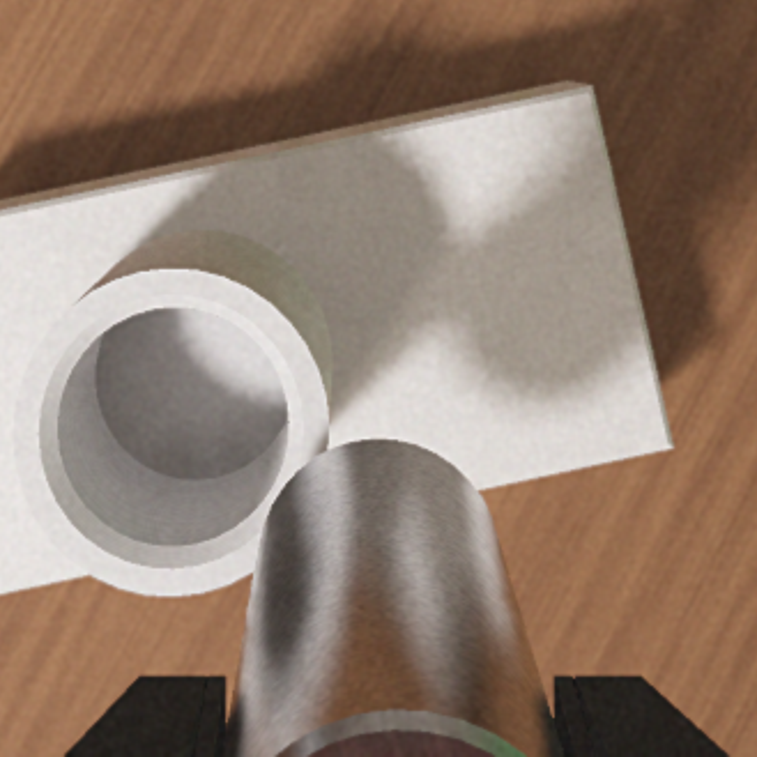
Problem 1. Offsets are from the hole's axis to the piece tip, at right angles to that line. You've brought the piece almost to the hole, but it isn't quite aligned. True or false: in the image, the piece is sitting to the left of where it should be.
False

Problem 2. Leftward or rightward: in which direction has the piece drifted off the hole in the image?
Rightward

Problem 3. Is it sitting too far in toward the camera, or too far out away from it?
Too far out away from it

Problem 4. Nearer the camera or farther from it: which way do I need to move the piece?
Nearer the camera.
